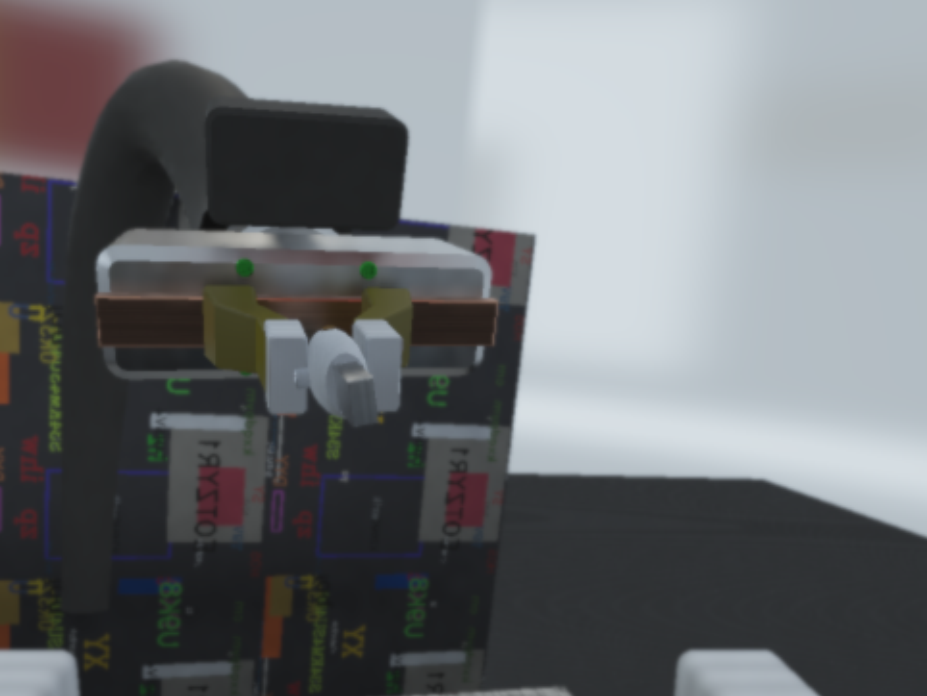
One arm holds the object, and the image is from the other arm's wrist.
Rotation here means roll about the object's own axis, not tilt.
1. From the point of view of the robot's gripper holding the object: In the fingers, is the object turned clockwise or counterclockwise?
clockwise

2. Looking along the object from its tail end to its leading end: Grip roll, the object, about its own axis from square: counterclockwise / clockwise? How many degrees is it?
clockwise, 8.9°

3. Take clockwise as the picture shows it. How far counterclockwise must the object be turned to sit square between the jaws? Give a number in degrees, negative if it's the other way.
-8.9
